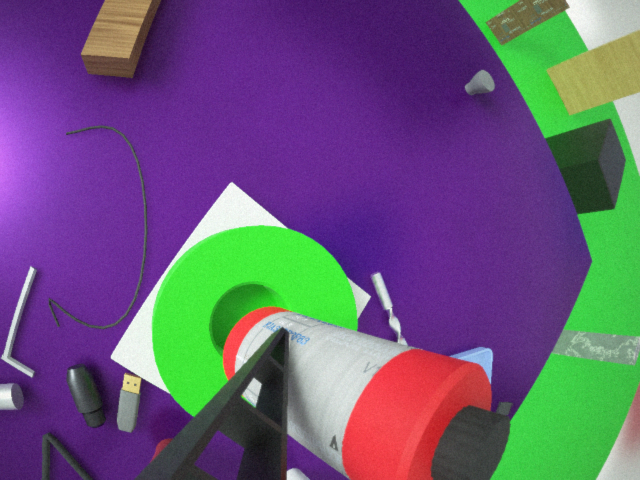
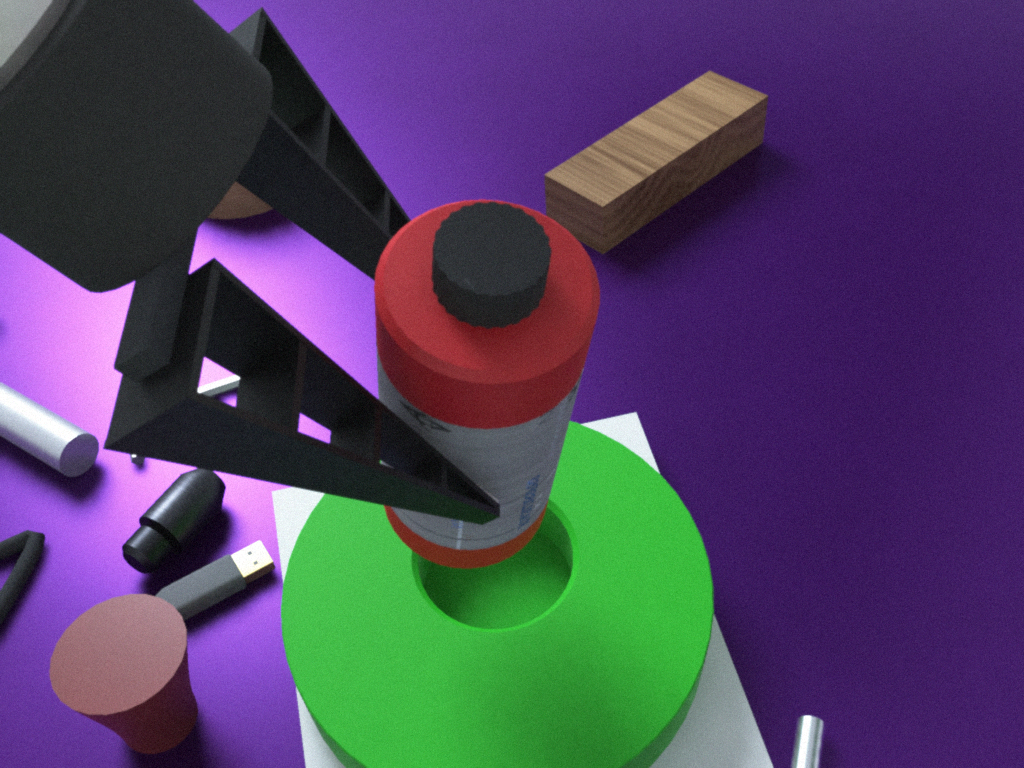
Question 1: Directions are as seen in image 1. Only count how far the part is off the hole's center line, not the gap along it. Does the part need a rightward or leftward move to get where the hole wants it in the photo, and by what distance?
Rightward, 5.3 mm
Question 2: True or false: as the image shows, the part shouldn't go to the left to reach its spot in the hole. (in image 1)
True
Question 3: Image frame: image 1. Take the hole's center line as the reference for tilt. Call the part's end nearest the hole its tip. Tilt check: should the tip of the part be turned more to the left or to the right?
right
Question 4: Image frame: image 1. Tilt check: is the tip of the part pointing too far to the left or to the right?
left
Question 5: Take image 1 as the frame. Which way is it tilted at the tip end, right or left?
left
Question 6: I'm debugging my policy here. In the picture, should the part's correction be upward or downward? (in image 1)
Upward
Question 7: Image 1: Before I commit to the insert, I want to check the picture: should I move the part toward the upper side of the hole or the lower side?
Move it toward the upper side in the picture.
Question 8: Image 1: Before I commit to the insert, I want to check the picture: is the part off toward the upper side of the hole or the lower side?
It's off toward the lower side in the picture.
